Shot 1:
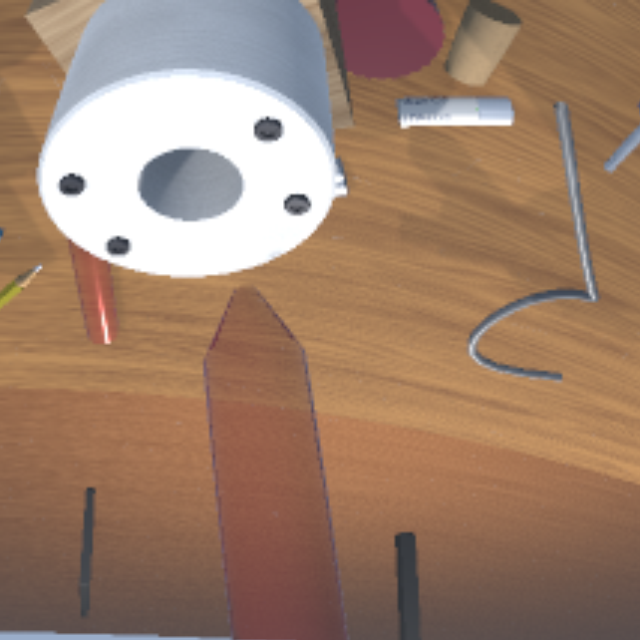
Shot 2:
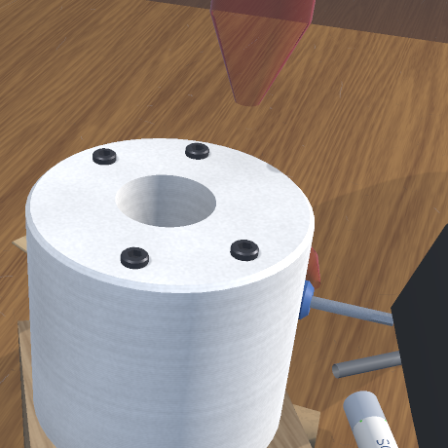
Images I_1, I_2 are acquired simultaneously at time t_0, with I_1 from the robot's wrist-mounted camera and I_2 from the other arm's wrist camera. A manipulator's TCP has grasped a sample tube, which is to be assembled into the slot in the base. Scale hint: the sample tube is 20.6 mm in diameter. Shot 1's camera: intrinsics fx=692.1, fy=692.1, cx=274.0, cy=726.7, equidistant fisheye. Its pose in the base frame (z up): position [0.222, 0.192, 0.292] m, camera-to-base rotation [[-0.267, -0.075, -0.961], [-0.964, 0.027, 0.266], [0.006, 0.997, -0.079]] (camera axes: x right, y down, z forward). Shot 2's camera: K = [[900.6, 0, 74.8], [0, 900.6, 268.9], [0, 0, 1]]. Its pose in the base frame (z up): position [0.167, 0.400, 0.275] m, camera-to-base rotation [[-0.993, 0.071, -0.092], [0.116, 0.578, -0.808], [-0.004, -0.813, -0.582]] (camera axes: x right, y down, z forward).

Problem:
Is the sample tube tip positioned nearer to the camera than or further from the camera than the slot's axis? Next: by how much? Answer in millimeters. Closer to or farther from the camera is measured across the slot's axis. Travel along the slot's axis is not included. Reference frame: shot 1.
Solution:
further, 14.4 mm
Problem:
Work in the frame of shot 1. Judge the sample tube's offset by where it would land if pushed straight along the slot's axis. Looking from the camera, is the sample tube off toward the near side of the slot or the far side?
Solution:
Far side
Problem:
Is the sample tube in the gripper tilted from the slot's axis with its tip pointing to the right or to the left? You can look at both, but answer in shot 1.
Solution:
left
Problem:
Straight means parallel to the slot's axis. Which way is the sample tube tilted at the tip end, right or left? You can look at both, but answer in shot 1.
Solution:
Left
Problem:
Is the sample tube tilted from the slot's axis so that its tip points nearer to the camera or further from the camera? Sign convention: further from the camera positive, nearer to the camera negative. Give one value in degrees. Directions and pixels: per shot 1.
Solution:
-2
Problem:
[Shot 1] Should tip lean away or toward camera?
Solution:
away
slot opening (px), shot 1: [190, 186]
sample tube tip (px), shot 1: [245, 292]
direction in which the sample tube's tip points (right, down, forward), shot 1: [-0.12, -0.99, 0.04]
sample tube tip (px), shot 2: [247, 102]
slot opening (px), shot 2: [165, 199]
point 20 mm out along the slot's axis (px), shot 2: [170, 116]
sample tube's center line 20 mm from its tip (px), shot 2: [261, 7]
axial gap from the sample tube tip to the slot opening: 19.0 mm
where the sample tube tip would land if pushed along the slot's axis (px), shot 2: [238, 180]
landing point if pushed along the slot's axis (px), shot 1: [246, 232]
